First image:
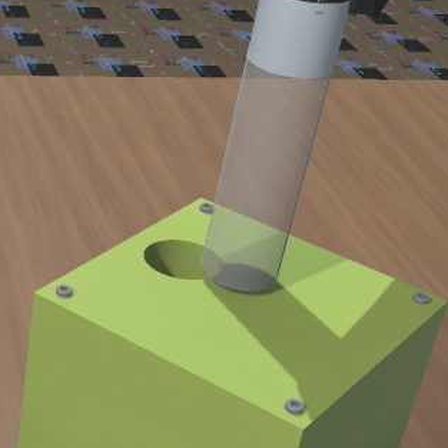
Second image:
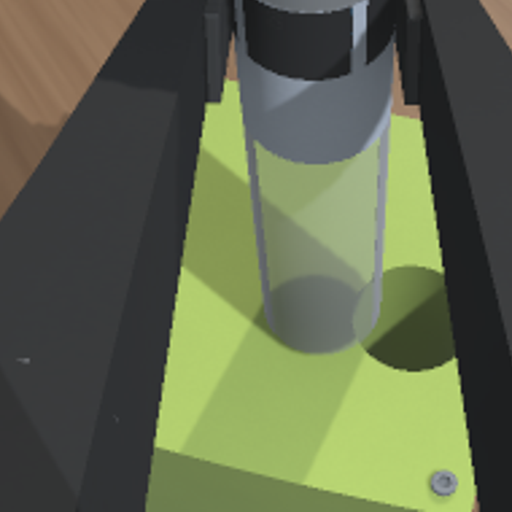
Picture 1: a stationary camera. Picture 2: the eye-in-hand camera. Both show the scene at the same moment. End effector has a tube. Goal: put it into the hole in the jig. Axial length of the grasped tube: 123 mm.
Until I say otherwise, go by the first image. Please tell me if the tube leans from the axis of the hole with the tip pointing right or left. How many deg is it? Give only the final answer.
1° left
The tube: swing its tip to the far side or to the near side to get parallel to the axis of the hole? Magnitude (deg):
1° to the near side
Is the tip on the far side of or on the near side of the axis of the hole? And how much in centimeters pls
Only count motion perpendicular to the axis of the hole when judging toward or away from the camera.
0.5 cm to the near side
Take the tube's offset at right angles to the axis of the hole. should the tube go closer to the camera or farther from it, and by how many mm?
farther from the camera, 5 mm
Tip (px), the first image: [238, 273]
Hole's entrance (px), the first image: [182, 259]
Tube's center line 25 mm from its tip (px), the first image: [258, 192]
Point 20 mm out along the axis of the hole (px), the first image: [194, 195]
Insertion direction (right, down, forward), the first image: [-0.07, 0.83, 0.56]
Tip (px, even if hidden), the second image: [322, 305]
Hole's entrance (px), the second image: [412, 317]
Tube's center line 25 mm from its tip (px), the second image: [320, 235]
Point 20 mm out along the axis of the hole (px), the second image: [421, 264]
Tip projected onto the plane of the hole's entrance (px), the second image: [322, 309]
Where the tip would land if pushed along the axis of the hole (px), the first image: [237, 278]
